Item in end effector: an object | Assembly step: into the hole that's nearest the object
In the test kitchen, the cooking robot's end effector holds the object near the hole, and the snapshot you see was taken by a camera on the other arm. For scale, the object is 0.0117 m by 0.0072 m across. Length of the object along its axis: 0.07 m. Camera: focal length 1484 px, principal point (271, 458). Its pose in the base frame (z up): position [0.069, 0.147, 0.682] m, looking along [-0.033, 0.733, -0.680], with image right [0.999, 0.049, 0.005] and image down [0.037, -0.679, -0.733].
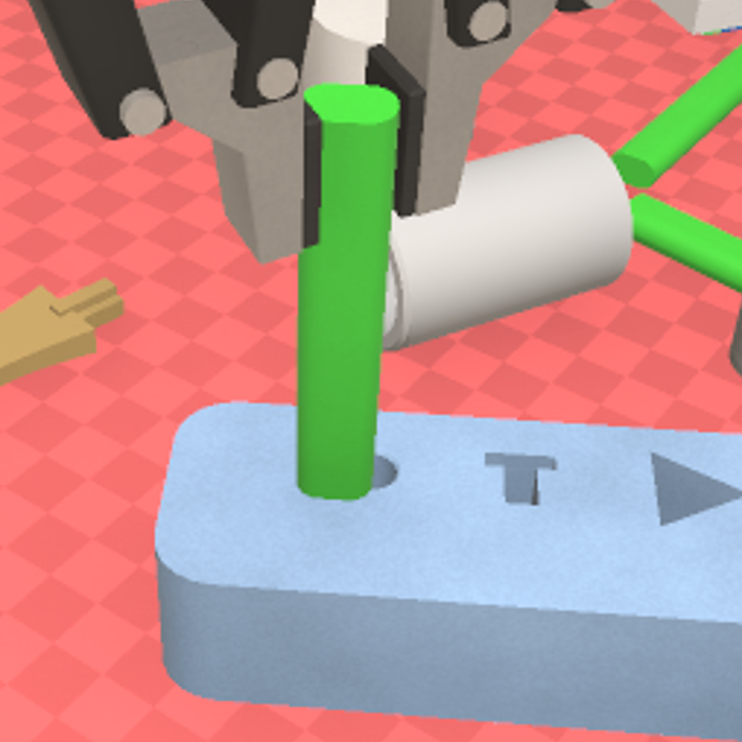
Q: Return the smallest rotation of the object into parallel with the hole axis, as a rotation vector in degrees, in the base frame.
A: [-8, 0, 0]
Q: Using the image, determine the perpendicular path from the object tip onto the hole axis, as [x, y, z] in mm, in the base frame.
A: [3.4, 3.8, 0.0]
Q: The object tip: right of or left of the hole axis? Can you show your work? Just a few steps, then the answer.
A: Tip at (334, 481), hole at (356, 467)
Gap along the axis ≈ 0.6 mm
Pushed straight in, it lands at (334, 484)
Its miss has a component of 21.8 px left
Scale that way ≈ 6.54 px/mm
Offset = 21.8 / 6.54 = 3.3 mm
So: left
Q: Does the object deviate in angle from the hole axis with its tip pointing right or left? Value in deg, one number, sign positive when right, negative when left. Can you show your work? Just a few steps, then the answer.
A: Tip at (334, 481)
50 mm back along its center line: (344, 233)
If it were straight, that would be at (347, 200)
The difference has a component of 1.1 px left
At about 7.85 px/mm, that's 1.1 / 7.85 = 0.1 mm
Its upper end leans asin(0.1 / 50) = 0° that way
So: 0
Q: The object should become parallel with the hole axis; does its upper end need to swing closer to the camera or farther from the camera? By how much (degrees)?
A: 8° farther
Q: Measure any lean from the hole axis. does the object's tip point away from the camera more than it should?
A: yes
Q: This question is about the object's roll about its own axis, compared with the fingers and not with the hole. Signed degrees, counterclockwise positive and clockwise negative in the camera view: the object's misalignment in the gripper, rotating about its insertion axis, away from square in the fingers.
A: -31°
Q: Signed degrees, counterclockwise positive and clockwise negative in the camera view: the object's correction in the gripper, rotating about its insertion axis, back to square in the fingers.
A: 31°
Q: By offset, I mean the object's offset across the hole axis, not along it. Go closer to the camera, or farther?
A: Farther.
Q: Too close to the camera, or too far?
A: Too close.
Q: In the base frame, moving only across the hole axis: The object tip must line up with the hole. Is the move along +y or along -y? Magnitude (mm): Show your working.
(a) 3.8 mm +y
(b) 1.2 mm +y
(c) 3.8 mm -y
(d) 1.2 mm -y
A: Move right ≈ 3.3 mm, along [1.00, -0.02, 0.00]
Move farther from the camera ≈ 3.9 mm, along [0.02, 1.00, 0.00]
y: 3.3 × -0.02 + 3.9 × 1.0 = 3.8 mm
So: a
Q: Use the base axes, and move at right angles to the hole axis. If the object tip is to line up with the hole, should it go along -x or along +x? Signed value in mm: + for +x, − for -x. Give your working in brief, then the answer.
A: Move right ≈ 3.3 mm, along [1.00, -0.02, 0.00]
Move farther from the camera ≈ 3.9 mm, along [0.02, 1.00, 0.00]
x: 3.3 × 1.0 + 3.9 × 0.02 = 3.4 mm
So: 3.4
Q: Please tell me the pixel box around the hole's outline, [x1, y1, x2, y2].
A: [317, 449, 396, 486]
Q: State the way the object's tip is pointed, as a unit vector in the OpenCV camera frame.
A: [0.01, 0.64, 0.77]
